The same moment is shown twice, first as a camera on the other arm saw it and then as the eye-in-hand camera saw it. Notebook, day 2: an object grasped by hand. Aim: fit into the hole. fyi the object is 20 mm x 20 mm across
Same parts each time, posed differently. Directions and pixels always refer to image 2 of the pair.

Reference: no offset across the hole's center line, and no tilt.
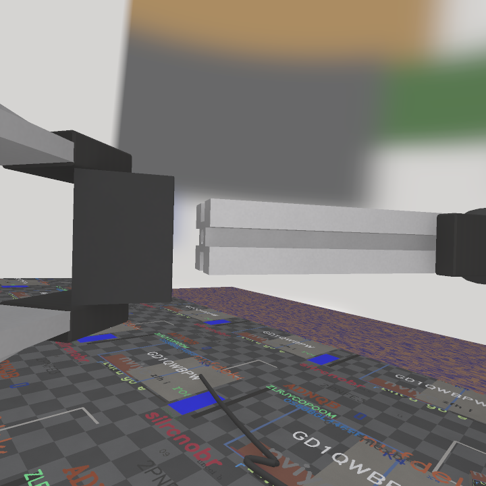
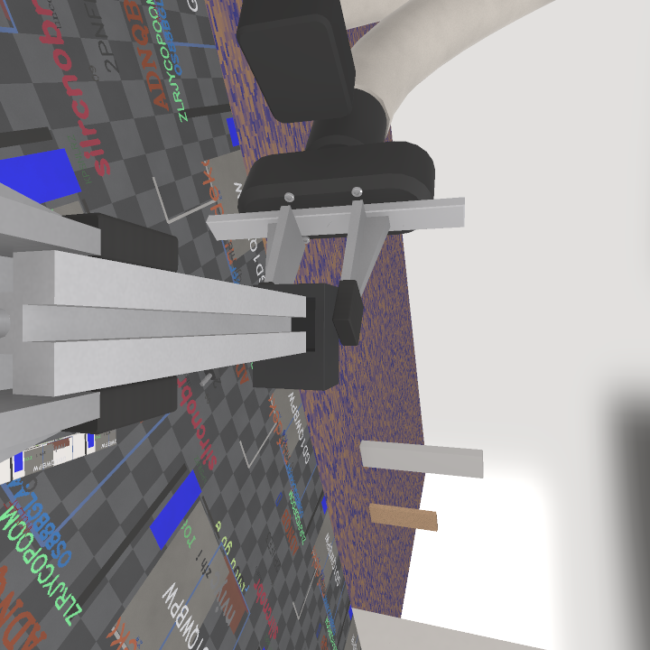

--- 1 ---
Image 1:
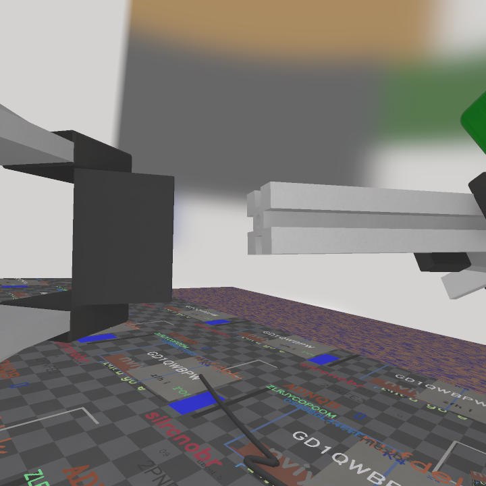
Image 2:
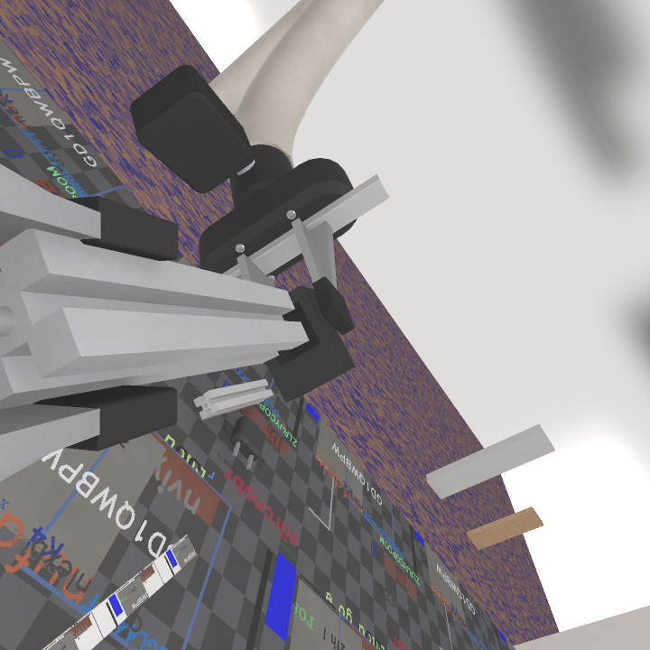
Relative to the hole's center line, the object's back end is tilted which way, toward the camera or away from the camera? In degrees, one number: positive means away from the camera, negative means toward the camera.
-1.2

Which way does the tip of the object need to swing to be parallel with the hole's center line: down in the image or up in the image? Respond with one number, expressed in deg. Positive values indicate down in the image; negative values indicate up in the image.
-0.5

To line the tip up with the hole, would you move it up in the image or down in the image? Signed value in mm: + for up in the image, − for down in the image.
-2.7
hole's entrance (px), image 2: (289, 333)
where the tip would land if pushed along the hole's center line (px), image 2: (299, 327)

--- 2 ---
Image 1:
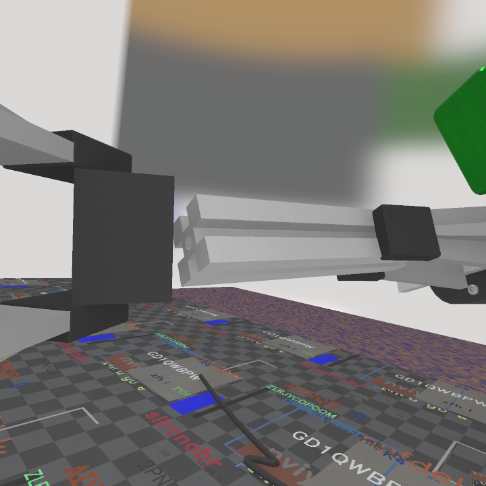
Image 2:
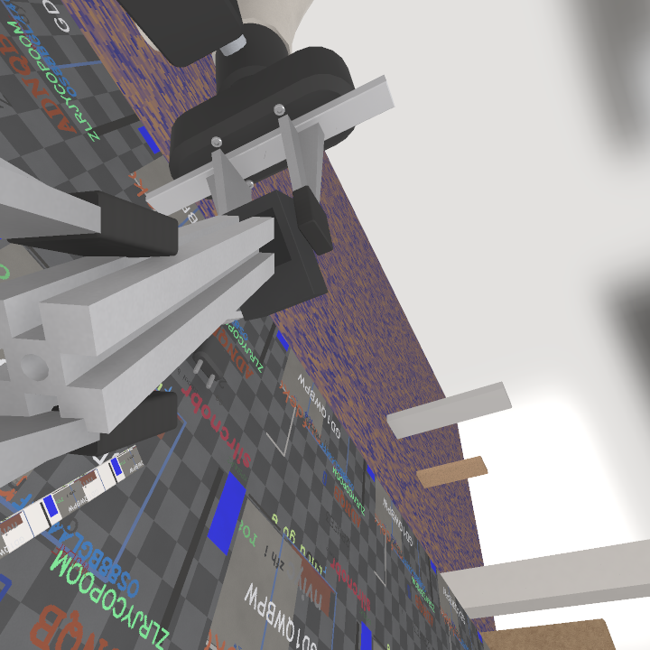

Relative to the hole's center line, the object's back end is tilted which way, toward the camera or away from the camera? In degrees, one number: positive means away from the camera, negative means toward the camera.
-8.7

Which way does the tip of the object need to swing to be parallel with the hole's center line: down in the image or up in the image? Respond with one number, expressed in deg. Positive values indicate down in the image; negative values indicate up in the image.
12.3

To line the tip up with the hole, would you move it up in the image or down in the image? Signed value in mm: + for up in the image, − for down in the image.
0.8
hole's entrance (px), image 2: (257, 244)
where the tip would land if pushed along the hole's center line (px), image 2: (253, 245)

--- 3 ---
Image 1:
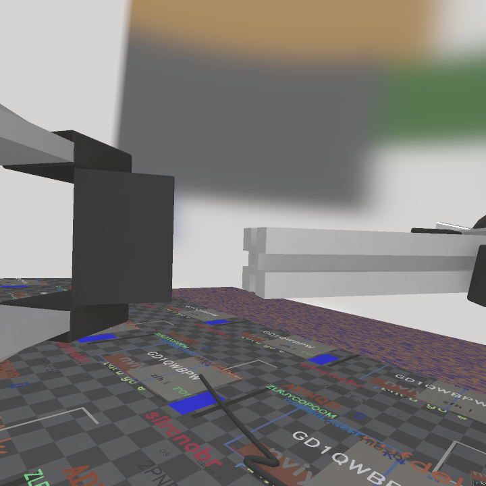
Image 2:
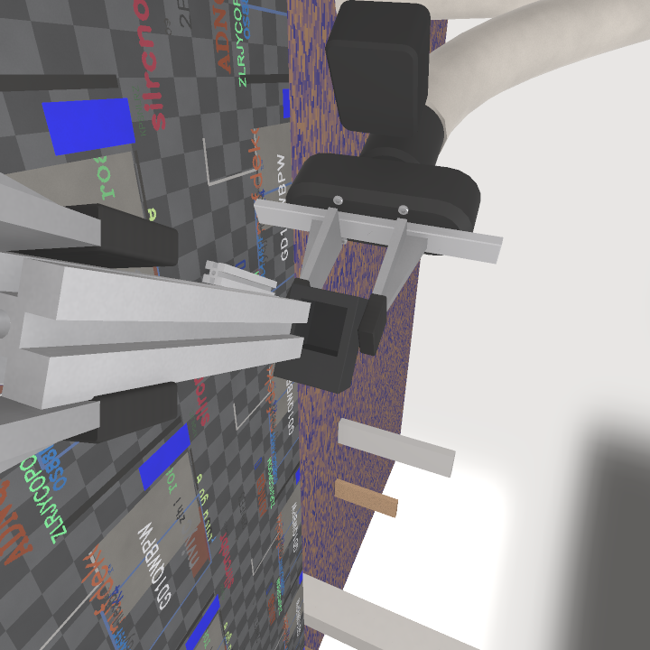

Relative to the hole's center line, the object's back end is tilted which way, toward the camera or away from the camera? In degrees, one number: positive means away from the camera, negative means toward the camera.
0.0

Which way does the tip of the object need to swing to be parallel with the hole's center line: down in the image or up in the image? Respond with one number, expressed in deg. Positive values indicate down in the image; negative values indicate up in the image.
0.0

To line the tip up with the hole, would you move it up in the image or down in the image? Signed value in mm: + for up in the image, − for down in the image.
-1.0
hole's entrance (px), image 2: (318, 327)
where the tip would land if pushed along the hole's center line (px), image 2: (303, 324)

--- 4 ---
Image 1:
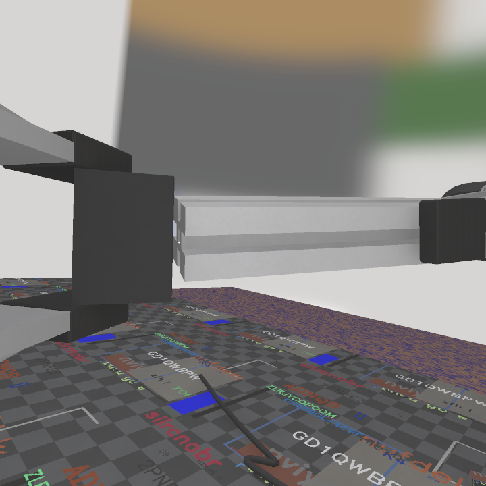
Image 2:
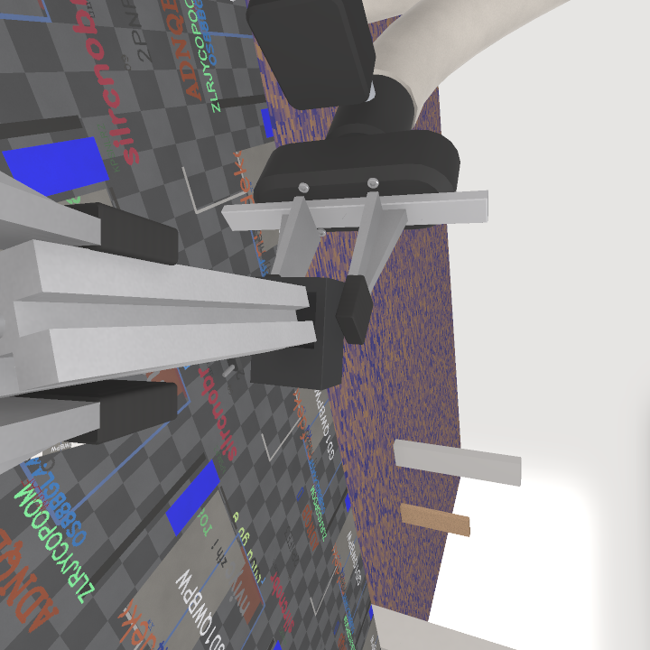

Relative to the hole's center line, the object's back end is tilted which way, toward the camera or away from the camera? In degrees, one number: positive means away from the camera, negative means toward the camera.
-3.4

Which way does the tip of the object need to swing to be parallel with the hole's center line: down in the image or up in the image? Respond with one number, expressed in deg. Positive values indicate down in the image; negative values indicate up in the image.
1.2

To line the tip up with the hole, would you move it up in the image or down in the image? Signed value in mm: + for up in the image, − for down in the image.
0.2
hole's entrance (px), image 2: (289, 319)
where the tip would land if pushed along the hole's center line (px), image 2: (289, 319)

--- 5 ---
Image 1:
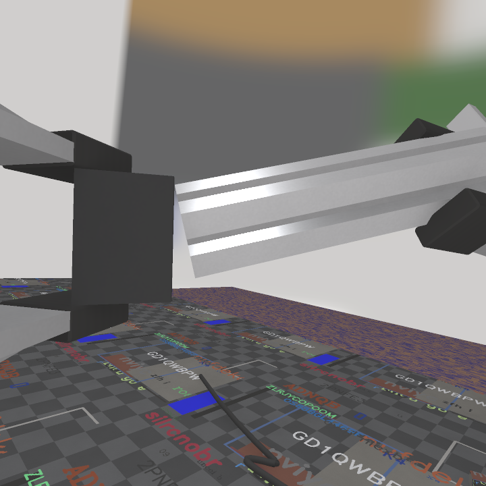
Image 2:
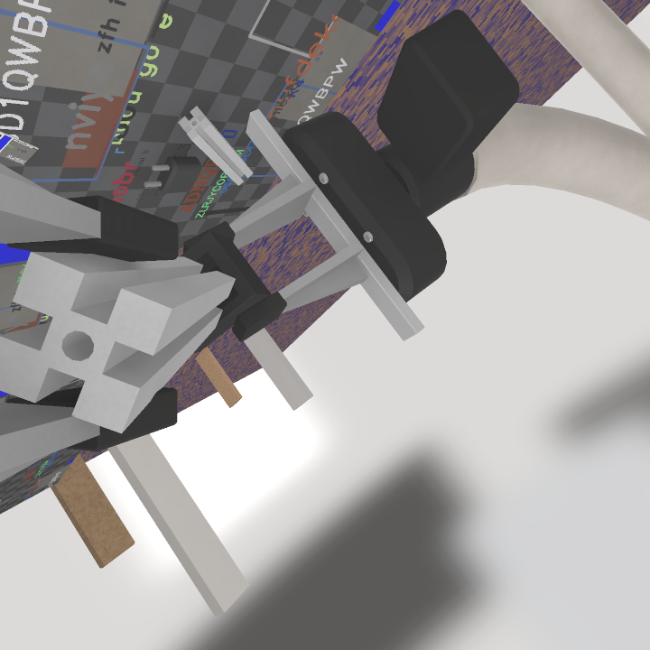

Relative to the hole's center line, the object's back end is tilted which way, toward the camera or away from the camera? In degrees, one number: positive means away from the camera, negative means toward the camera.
-15.8

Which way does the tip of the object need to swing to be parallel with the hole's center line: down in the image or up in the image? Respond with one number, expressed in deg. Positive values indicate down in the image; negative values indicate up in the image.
4.4

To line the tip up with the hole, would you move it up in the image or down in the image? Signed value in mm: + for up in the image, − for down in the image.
1.4
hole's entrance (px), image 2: (202, 289)
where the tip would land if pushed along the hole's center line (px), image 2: (205, 293)
